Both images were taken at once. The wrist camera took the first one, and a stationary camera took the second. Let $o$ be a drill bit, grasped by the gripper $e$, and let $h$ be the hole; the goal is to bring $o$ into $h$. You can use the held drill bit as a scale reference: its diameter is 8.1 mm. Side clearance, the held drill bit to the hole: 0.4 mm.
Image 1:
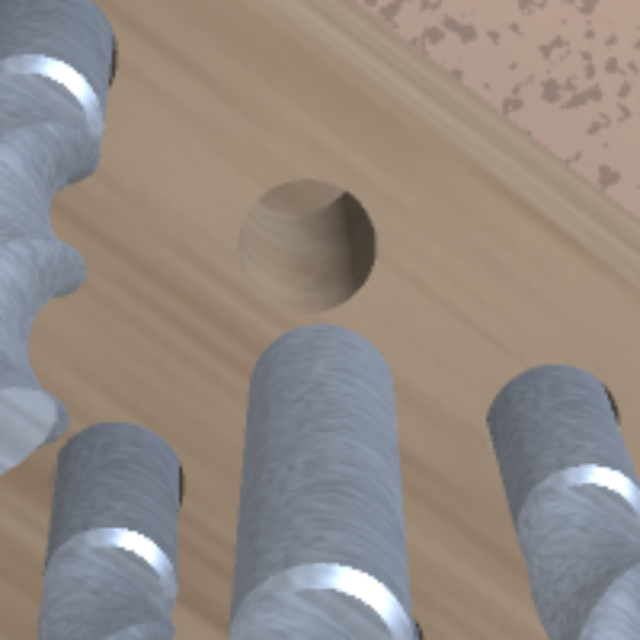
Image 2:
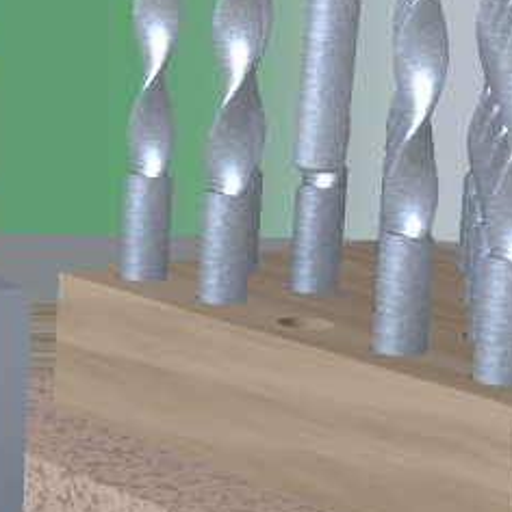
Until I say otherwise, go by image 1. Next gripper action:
Tilt the drill bit's tail end 3° away from the camera, pivoting on its leading end. Move the drill bit 0.8 mm toward the camera. Then push it straight in.
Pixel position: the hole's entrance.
(307, 247)
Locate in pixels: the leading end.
(321, 389)
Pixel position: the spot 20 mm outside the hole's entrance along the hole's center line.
(319, 351)
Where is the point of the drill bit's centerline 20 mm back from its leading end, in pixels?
(321, 507)
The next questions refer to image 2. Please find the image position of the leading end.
(317, 169)
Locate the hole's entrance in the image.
(306, 323)
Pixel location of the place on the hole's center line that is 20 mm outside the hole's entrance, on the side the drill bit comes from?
(314, 197)
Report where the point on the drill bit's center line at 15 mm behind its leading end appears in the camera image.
(326, 73)
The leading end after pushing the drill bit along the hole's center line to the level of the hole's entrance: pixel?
(307, 322)
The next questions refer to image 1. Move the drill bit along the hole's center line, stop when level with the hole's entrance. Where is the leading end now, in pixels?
(306, 258)
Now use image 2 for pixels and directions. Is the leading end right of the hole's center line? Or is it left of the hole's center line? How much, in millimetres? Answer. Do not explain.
right, 0.1 mm
